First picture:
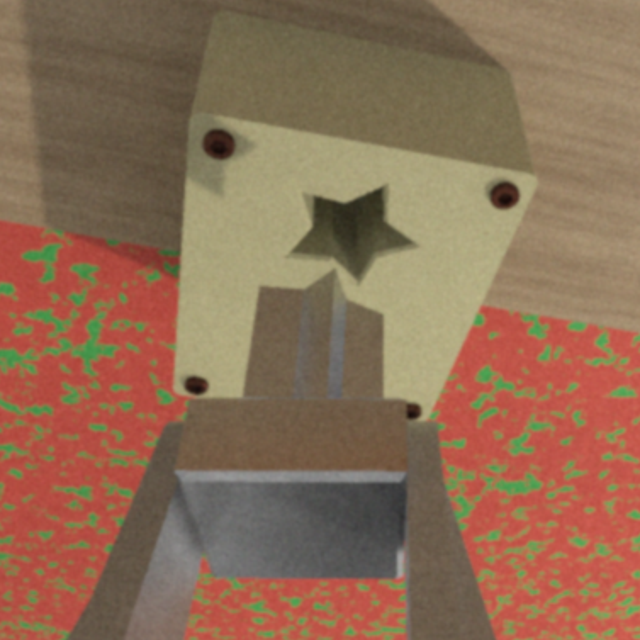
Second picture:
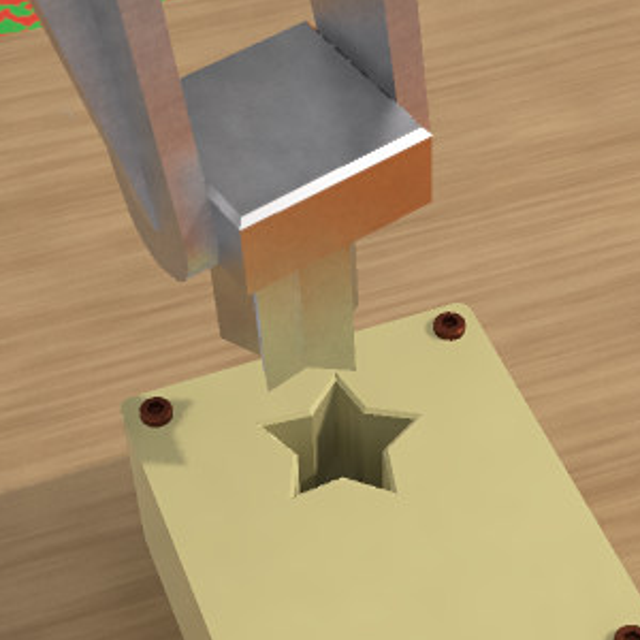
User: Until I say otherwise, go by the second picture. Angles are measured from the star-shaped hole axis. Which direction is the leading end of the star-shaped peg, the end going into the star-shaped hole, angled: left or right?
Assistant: right
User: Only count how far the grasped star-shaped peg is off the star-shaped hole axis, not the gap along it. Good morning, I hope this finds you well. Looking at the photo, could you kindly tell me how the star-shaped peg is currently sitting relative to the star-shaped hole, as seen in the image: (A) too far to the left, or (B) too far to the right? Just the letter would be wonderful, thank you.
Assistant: A
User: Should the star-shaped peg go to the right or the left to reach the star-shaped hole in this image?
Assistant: The right
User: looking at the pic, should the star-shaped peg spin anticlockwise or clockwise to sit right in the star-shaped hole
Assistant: clockwise
